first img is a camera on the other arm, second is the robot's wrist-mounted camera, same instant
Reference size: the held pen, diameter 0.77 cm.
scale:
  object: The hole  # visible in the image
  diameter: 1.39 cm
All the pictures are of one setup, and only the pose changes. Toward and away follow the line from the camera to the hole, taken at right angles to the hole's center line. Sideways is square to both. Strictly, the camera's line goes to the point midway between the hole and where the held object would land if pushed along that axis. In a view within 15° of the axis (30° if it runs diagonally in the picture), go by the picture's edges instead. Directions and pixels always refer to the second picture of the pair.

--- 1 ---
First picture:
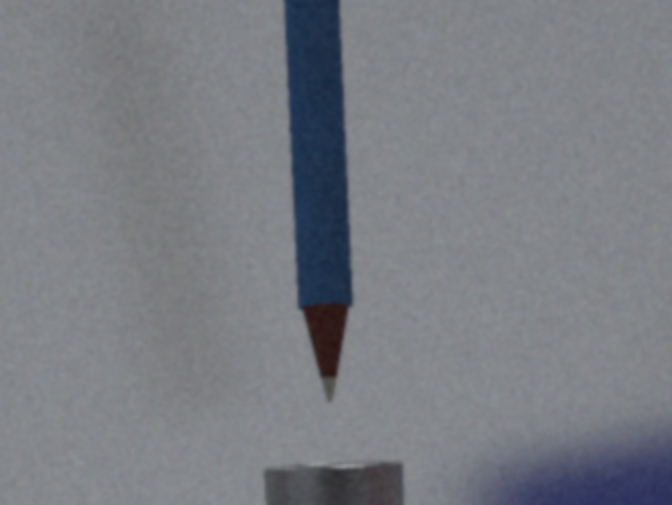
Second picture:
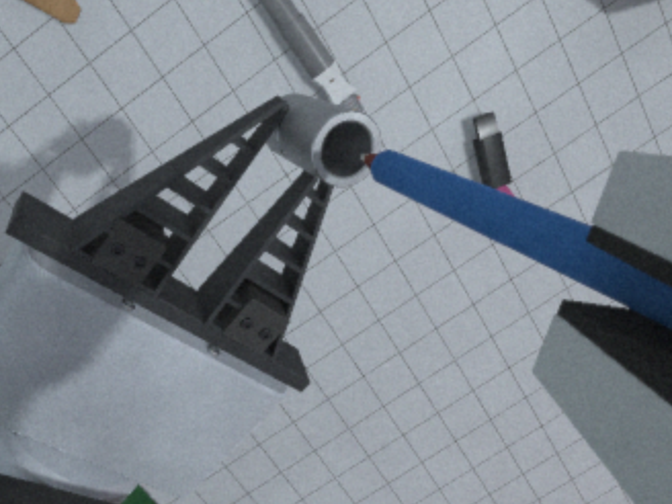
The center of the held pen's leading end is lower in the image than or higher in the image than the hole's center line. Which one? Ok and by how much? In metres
0.0000 m
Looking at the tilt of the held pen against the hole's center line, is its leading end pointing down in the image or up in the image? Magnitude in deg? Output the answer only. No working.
0.0 degrees
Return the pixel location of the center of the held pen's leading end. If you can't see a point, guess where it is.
[361, 156]
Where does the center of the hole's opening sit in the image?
[347, 150]
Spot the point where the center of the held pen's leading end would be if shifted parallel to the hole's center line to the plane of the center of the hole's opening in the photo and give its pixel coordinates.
[347, 150]

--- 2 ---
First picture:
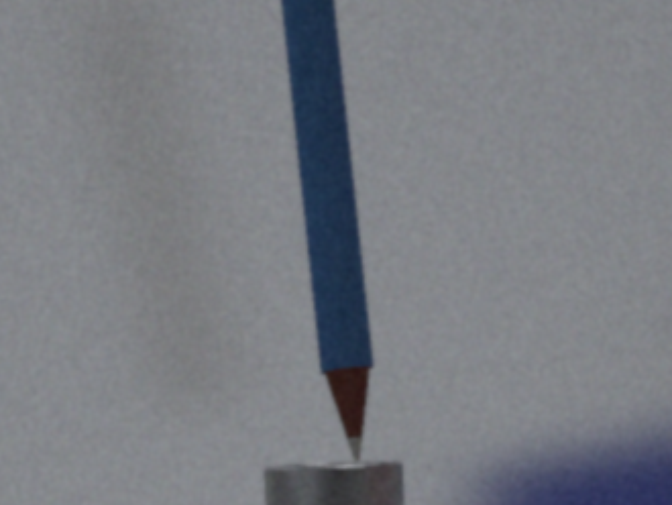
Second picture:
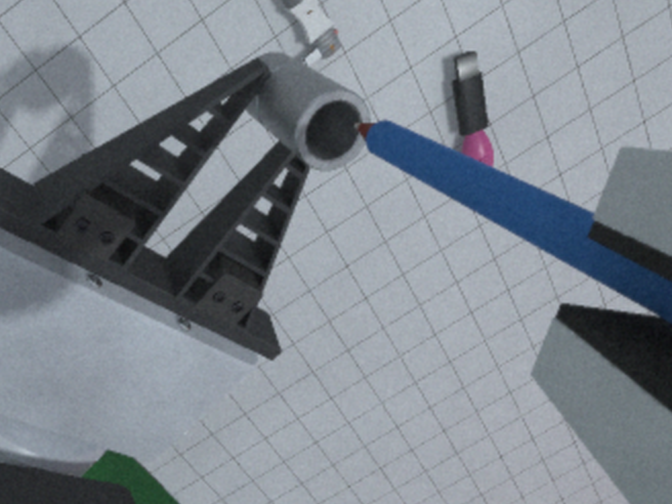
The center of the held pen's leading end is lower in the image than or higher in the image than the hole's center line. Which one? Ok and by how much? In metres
higher, 0.0041 m
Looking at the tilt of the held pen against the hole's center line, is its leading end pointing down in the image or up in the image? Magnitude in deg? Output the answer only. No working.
down, 2.7 degrees
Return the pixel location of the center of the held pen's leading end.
[355, 124]
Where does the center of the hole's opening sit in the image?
[333, 132]
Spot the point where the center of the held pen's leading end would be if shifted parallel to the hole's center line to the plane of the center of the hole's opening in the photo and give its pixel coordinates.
[355, 124]

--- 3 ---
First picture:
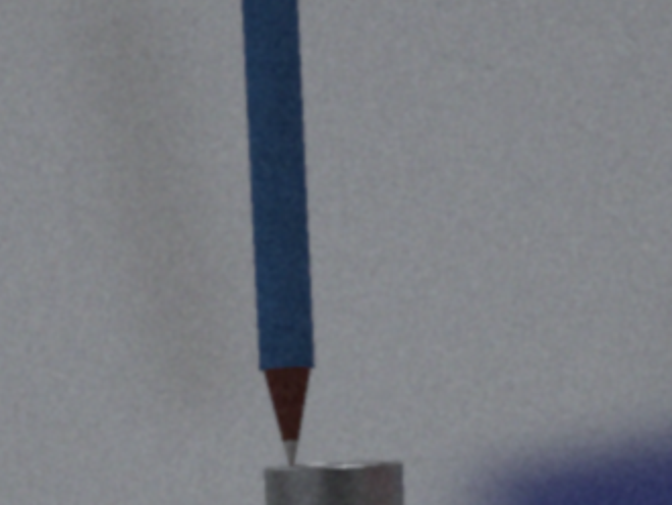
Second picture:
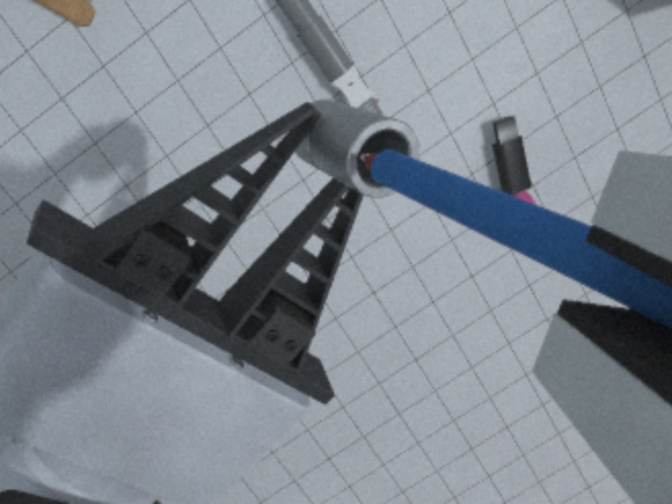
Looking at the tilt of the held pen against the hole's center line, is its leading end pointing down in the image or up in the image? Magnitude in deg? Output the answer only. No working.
0.0 degrees
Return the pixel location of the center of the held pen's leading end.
[361, 156]
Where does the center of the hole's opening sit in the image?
[384, 159]
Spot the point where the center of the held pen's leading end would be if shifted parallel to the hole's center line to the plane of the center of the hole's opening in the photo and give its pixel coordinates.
[361, 156]

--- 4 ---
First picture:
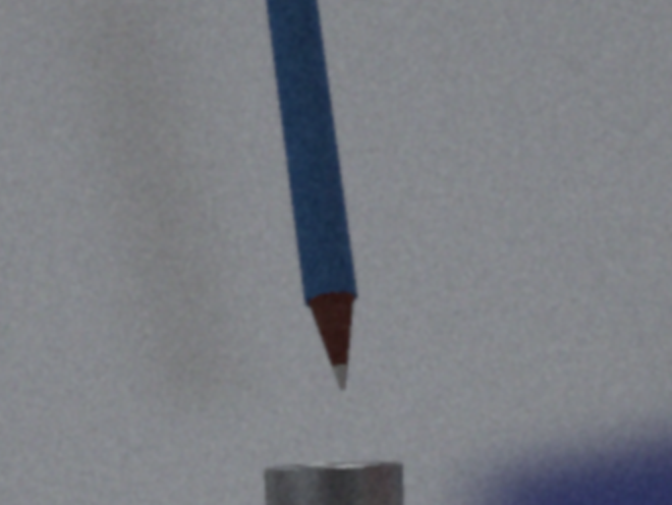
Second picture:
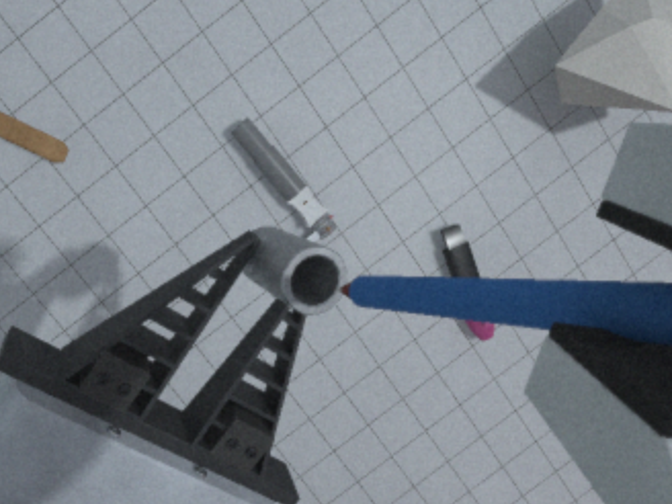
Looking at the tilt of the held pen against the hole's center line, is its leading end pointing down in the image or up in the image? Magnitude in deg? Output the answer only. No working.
down, 9.9 degrees
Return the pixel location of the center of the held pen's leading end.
[339, 289]
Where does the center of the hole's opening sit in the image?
[315, 281]
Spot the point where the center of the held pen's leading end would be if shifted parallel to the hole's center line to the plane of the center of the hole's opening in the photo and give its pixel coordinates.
[323, 281]

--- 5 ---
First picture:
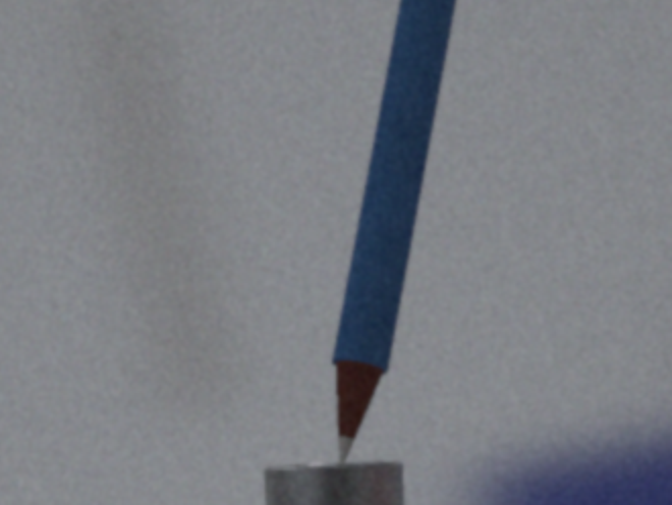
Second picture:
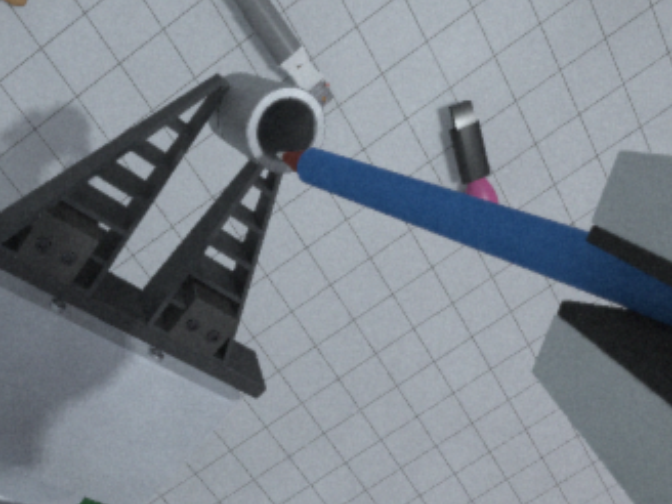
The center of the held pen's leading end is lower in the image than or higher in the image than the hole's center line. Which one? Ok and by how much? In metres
lower, 0.0054 m
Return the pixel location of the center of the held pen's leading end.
[277, 154]
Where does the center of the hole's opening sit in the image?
[287, 131]
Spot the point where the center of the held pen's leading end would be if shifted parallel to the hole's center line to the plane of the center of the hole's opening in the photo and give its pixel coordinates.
[277, 154]
